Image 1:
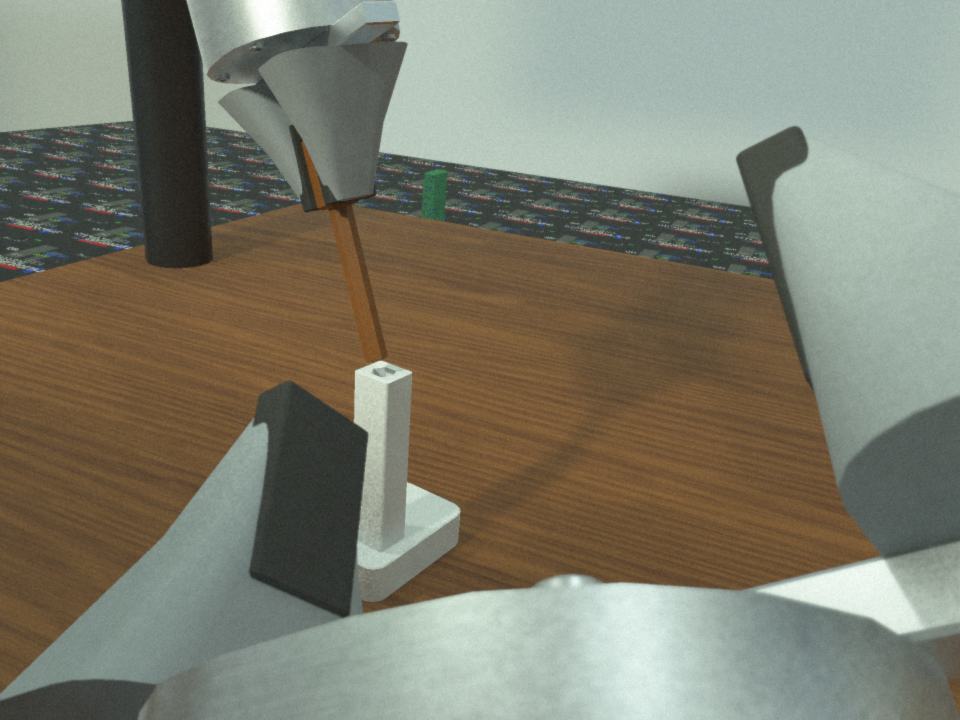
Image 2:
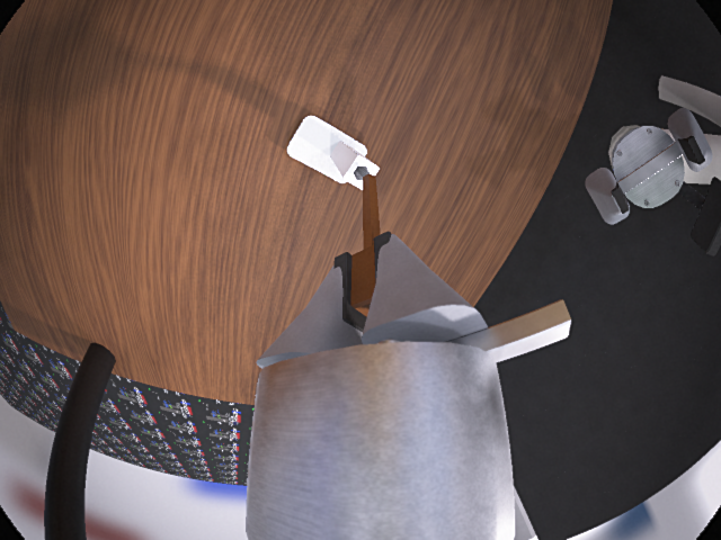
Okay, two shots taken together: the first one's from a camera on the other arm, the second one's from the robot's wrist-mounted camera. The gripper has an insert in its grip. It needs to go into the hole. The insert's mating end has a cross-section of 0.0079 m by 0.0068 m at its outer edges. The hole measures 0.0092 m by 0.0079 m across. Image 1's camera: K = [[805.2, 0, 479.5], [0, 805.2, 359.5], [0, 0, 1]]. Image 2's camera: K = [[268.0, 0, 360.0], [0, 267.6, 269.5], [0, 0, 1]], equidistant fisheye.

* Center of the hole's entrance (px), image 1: (383, 371)
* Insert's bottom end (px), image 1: (376, 359)
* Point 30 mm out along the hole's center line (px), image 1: (386, 290)
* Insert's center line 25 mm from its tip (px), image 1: (359, 288)
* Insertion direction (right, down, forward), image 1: [-0.08, 0.92, 0.38]
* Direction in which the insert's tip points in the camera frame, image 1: [0.21, 0.96, 0.17]
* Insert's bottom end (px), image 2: (369, 179)
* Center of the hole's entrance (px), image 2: (361, 173)
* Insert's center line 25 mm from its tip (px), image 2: (370, 208)
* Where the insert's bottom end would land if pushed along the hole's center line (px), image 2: (366, 176)
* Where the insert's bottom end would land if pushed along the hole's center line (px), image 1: (376, 374)
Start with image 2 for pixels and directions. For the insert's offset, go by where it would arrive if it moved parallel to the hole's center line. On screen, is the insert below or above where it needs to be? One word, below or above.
below
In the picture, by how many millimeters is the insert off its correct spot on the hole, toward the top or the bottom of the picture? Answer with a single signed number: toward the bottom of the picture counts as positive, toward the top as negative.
+2 mm
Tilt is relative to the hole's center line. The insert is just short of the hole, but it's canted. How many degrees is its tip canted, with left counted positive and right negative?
-12°
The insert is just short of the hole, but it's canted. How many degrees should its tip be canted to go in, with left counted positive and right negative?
+12°
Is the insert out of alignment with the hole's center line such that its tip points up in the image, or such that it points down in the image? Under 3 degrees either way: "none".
Up
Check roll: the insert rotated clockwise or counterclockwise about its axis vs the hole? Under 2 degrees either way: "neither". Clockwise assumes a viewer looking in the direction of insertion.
Clockwise
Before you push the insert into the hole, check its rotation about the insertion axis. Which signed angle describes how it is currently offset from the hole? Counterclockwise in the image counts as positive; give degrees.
-19°
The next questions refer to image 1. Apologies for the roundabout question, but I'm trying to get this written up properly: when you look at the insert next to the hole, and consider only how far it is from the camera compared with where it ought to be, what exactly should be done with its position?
Move it farther from the camera
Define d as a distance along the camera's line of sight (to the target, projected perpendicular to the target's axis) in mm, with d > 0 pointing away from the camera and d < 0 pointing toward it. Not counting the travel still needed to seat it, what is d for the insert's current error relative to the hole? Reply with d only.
-3
